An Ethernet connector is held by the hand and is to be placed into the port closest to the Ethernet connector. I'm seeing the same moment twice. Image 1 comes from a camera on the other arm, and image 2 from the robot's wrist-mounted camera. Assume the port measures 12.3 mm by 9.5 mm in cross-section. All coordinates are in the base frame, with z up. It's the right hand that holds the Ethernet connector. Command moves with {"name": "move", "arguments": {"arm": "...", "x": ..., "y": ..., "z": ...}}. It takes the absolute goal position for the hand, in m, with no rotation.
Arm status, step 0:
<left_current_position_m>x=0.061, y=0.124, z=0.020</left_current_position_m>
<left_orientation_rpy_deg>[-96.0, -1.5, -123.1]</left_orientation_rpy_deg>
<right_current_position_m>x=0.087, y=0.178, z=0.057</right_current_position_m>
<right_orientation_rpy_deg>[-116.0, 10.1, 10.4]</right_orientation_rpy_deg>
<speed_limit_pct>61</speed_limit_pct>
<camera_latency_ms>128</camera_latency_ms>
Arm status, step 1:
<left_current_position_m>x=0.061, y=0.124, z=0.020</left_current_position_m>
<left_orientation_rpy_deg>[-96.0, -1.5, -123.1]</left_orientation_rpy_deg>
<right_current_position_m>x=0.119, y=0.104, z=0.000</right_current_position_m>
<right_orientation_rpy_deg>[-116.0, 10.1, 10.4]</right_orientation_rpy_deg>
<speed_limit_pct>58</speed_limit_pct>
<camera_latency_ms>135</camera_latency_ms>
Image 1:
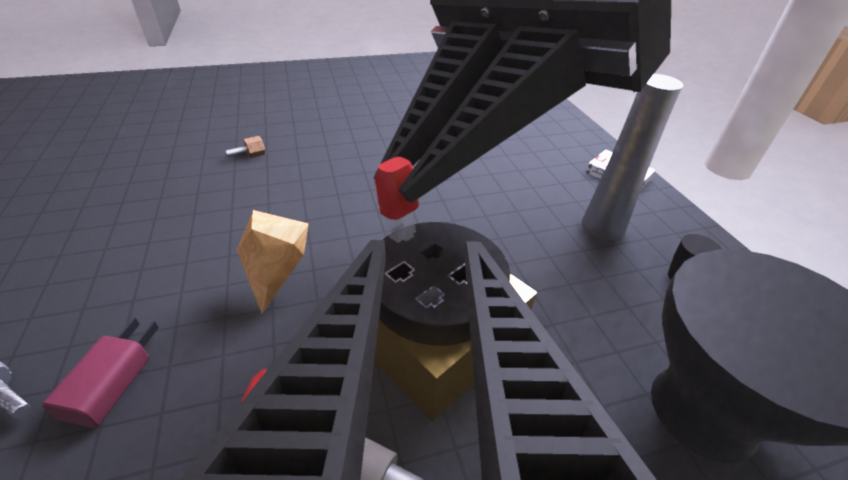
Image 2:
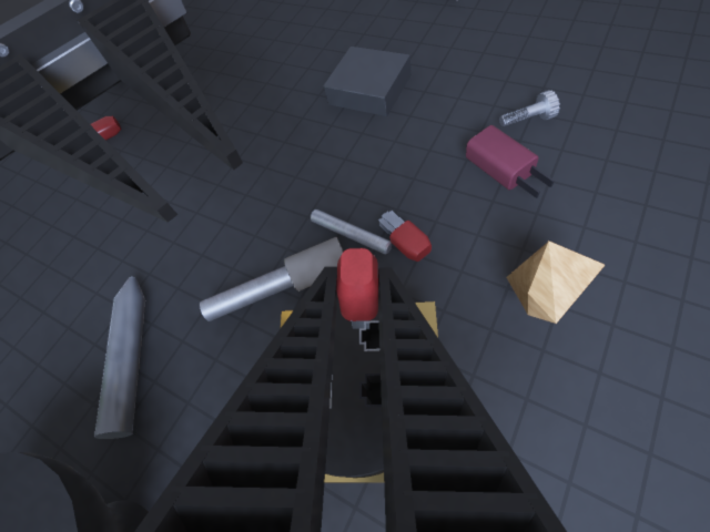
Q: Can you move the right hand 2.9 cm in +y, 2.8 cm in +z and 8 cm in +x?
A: {"name": "move", "arguments": {"arm": "right", "x": 0.199, "y": 0.133, "z": 0.028}}

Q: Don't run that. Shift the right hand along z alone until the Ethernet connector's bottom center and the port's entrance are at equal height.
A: {"name": "move", "arguments": {"arm": "right", "x": 0.119, "y": 0.104, "z": -0.027}}
